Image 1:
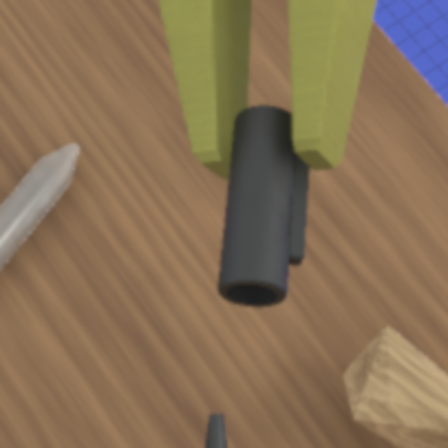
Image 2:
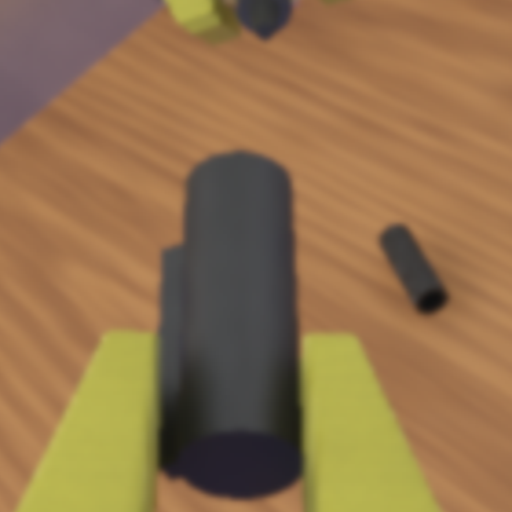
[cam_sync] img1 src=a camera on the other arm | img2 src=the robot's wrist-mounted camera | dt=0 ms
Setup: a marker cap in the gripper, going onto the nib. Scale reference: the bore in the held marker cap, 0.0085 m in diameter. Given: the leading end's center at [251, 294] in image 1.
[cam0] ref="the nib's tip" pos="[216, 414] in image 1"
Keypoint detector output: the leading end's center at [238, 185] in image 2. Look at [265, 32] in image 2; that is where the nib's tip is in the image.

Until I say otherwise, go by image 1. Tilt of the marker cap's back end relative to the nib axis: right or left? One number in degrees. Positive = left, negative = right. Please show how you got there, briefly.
Leading end at [251, 294]
30 mm back along its center line: [265, 139]
If it were straight, that would be at [250, 119]
The difference has a component of 15.4 px right
At about 5.76 px/mm, that's 15.4 / 5.76 = 2.7 mm
Its back end leans asin(2.7 / 30) = 5° that way, so its leading end points left
Answer: -5
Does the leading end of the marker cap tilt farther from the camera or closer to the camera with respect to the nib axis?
Closer
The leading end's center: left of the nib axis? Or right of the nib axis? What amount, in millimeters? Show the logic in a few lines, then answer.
Leading end at [251, 294], nib at [216, 414]
Gap along the axis ≈ 19.5 mm
Pushed straight on, it lands at [252, 414]
Its miss has a component of 36.4 px right
Scale that way ≈ 6.35 px/mm
Offset = 36.4 / 6.35 = 5.7 mm
Answer: Right, 5.7 mm
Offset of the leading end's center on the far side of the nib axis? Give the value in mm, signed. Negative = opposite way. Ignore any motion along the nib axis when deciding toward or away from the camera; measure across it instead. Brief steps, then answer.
Image 1: leading end at [251, 294], nib at [216, 414]
Image 2: leading end at [238, 185], nib at [265, 32]
Let g be the gap along the axis, d the offset away from image 1's camera, and s the offset to the right in image 1
s ≈ 5.7 mm
In image 1 it looks 19.4 mm out along the axis: 1.0 g - 0.01 d = 19.4
In image 2 it looks 16.1 mm out along the axis: 0.46 g + 0.84 d + 0.28 s = 16.1
Solving: g = 19.5 mm, d = 6.6 mm
Answer: 6.6
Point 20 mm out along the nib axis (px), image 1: [216, 285]
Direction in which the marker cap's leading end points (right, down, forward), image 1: [-0.09, 0.91, -0.40]
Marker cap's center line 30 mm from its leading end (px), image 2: [240, 433]
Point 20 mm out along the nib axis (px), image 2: [268, 121]
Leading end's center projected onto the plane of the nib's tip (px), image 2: [238, 95]
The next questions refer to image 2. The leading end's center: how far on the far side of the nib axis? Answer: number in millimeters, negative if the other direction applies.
8.2
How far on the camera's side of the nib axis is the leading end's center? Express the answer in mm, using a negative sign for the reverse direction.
-8.2
